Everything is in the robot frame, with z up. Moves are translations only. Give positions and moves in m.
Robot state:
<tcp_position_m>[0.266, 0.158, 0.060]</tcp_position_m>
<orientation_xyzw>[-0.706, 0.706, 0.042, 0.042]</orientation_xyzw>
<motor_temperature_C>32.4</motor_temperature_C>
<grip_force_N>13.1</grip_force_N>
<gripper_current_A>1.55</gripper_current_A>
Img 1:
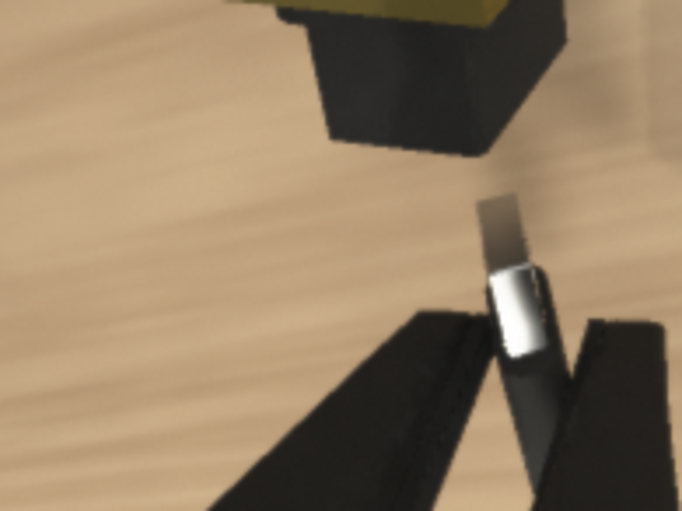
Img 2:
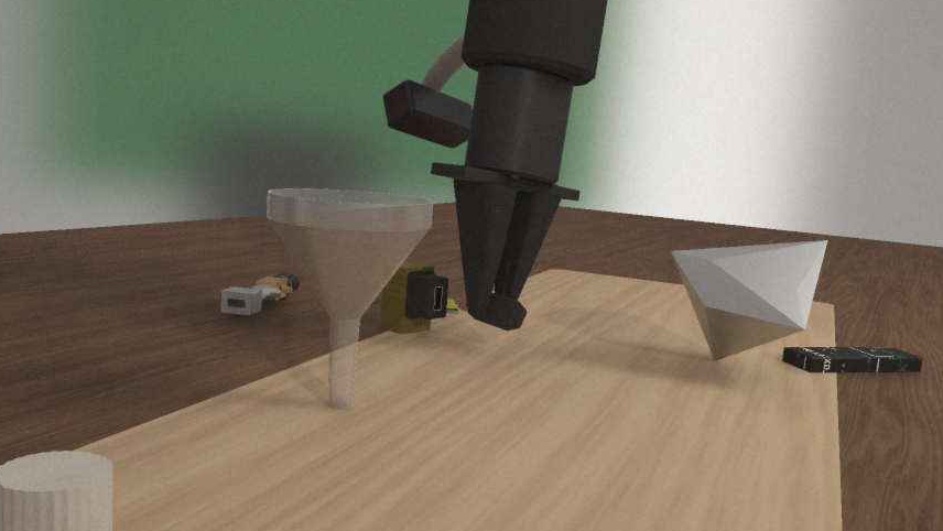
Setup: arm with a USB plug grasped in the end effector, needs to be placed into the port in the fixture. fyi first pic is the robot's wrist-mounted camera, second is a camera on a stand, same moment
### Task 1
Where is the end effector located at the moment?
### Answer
[0.266, 0.158, 0.060]

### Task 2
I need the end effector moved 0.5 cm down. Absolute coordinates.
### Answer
[0.266, 0.158, 0.055]

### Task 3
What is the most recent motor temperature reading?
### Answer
32.4 C
